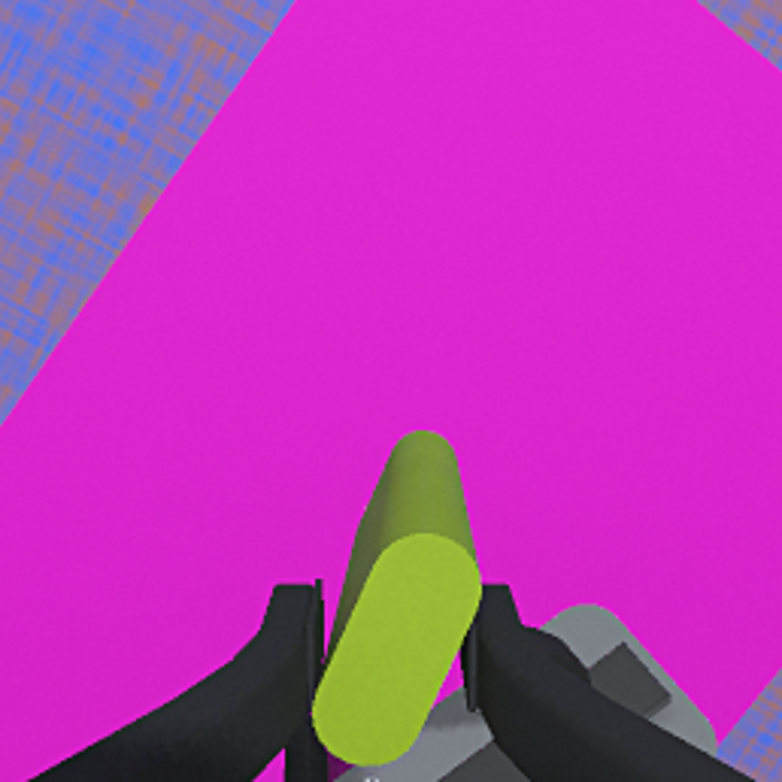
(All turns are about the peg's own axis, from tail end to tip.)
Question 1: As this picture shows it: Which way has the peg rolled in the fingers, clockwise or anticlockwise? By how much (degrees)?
clockwise, 23.9°
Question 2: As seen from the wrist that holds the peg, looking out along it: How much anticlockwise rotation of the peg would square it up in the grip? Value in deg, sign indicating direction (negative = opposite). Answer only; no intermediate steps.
23.9
